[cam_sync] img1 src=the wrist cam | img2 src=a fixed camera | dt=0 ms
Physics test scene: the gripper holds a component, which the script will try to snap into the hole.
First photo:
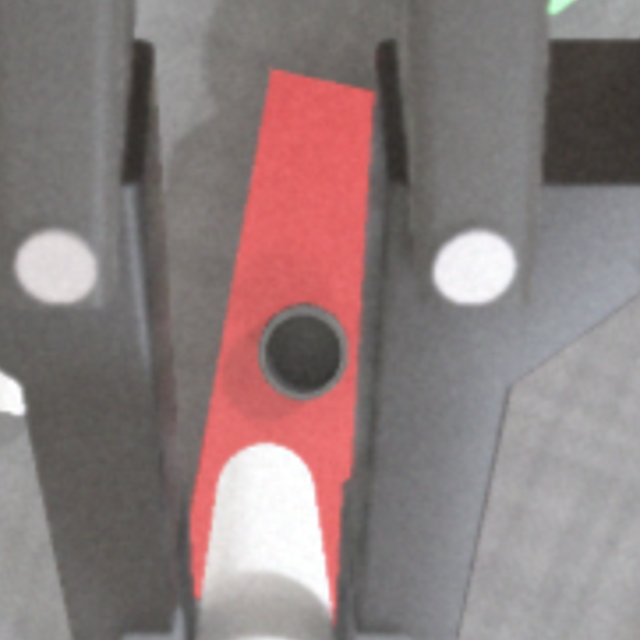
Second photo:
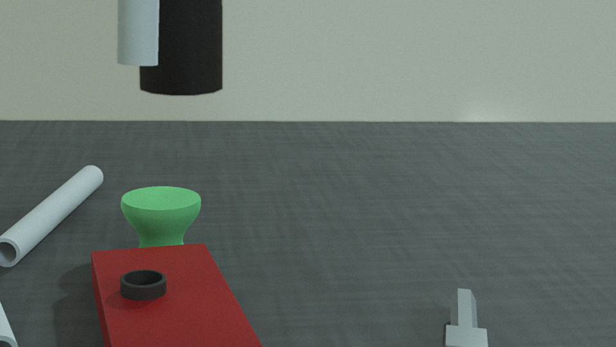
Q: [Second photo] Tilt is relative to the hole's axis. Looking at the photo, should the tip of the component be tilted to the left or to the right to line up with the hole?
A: To the right.
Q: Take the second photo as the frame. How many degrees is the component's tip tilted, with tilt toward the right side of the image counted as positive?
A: -2°
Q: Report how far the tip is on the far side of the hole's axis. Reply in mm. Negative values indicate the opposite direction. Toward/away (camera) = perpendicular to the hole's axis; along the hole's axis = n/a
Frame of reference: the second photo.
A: -7
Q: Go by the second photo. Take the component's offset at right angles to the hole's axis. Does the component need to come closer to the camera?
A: No.
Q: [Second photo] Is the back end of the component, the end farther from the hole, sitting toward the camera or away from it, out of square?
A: Away from it
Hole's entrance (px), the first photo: (303, 354)
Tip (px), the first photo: (265, 493)
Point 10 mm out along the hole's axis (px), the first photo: (301, 363)
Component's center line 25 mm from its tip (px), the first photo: (265, 534)
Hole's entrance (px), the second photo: (143, 277)
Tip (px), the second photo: (137, 63)
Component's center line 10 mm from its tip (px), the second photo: (138, 32)
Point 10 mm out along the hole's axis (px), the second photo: (142, 251)
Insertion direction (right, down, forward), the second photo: [-0.04, 0.96, 0.28]
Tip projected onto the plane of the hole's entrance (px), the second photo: (140, 285)
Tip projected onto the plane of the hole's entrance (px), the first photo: (285, 390)
